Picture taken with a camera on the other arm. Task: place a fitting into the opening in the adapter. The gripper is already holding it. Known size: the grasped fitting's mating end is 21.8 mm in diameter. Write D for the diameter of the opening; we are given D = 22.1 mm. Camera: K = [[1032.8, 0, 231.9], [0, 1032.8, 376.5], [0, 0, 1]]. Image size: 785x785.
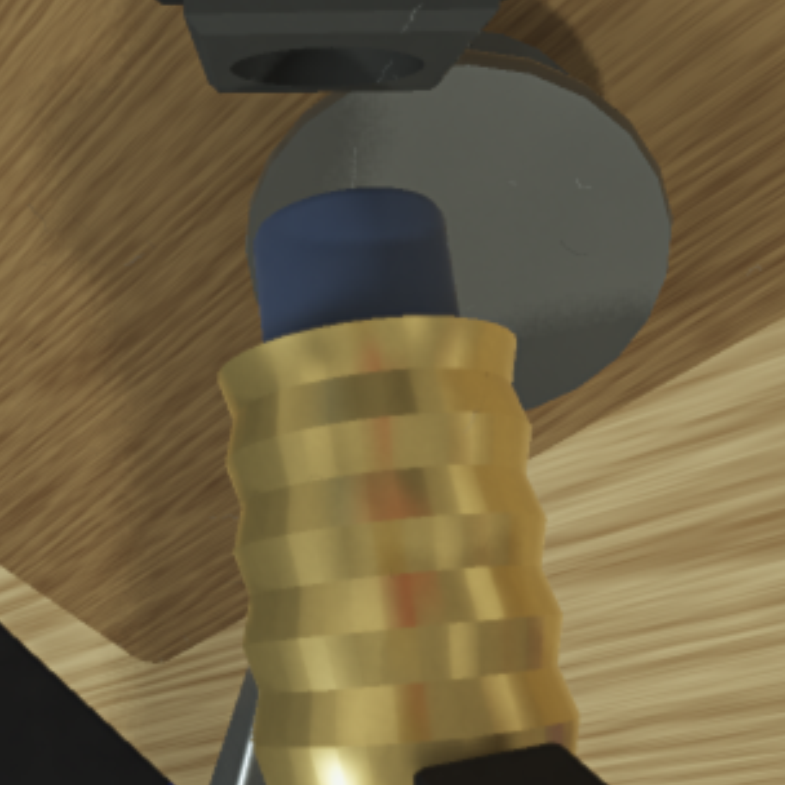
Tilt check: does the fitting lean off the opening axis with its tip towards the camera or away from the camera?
away
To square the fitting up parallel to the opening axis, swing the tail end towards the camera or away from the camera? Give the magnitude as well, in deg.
away, 20.0 deg
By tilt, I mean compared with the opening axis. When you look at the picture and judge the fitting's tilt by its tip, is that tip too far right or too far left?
The tip is too far left.
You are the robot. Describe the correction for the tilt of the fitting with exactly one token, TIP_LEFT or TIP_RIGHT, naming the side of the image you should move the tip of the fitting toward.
TIP_RIGHT
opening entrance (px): (326, 68)
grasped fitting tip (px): (347, 227)
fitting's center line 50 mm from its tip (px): (406, 682)
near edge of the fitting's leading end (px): (343, 189)
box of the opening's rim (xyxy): [230, 47, 424, 86]
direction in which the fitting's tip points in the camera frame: [-0.09, -0.96, 0.26]
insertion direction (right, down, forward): [-0.01, -1.00, -0.09]
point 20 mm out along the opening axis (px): (325, 244)
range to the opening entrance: 12.4 cm
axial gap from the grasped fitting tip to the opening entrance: 18.1 mm
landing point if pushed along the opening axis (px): (347, 64)
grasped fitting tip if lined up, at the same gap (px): (325, 228)
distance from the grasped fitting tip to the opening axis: 3.0 mm
